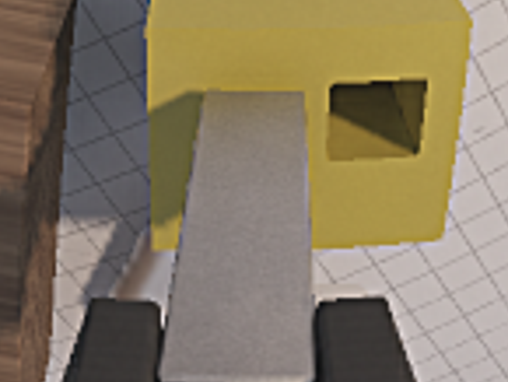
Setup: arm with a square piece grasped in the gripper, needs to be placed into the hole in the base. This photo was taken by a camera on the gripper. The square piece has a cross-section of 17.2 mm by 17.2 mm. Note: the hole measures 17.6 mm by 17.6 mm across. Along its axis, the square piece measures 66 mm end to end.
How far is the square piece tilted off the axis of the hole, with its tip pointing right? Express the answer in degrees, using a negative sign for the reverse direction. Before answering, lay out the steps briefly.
Tip at [253, 129]
50 mm back along its center line: [241, 331]
If it were straight, that would be at [269, 330]
The difference has a component of 27.5 px left
At about 8.06 px/mm, that's 27.5 / 8.06 = 3.4 mm
Its rear end leans asin(3.4 / 50) = 4° that way, so its tip points right
=> 4

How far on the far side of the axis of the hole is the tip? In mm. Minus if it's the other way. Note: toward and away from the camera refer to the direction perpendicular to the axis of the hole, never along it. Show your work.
Tip at [253, 129], hole at [376, 121]
Gap along the axis ≈ 3.2 mm
Pushed straight in, it lands at [253, 119]
Its miss has a component of 26.0 px closer to the camera
Scale that way ≈ 4.45 px/mm
Offset = 26.0 / 4.45 = 5.8 mm
=> -5.8

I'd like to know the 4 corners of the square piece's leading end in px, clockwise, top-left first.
[207, 91], [300, 92], [298, 164], [209, 162]

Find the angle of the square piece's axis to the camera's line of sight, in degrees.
34

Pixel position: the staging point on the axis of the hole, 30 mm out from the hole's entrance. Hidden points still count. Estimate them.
[409, 221]

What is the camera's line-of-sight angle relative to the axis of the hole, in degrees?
35

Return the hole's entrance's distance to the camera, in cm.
16.3 cm

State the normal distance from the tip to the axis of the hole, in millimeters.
22.1

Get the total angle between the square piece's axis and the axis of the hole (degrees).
4
